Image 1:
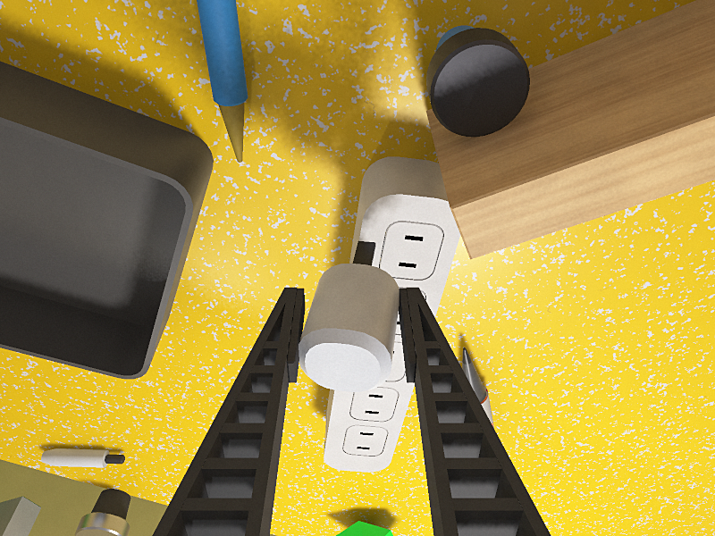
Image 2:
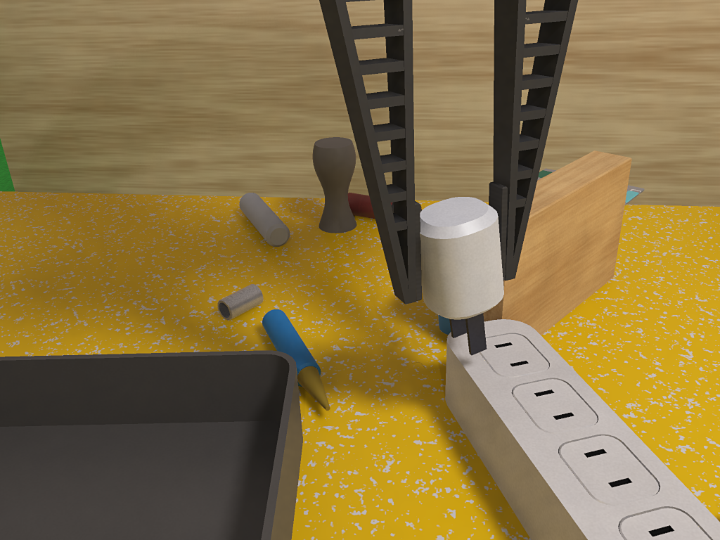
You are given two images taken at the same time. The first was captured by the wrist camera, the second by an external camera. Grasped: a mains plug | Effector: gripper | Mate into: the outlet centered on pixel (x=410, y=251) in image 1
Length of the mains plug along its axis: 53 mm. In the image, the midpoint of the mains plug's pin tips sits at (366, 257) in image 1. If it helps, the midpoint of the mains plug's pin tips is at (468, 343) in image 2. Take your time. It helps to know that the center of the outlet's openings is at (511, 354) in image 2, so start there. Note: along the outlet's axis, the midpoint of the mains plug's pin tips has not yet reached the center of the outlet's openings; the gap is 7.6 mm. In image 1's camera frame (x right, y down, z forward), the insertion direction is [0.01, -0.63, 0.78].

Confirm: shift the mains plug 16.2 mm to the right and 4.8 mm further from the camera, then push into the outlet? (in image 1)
Not yet. Tilt the mains plug's rear end 8 degrees to the right, pivoting on its tip. Roll it 7 degrees clockwise, as seen from its rear end. Then make that move, and push it straight in.
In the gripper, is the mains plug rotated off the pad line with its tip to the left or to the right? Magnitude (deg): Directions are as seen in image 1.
Right, 9 degrees
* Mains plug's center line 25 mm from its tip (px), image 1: (356, 302)
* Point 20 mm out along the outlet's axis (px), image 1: (415, 286)
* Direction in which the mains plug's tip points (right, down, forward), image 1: [0.15, -0.61, 0.78]
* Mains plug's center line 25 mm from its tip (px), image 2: (462, 285)
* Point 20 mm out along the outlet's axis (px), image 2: (515, 307)
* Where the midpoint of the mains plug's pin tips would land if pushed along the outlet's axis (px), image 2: (468, 360)
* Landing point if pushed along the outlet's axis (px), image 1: (366, 244)
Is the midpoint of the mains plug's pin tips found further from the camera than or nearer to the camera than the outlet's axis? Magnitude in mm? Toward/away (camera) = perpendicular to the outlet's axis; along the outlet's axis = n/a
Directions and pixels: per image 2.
Nearer, 6.7 mm
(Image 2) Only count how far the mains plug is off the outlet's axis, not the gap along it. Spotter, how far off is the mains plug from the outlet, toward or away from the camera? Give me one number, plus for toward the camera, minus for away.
+6.7 mm
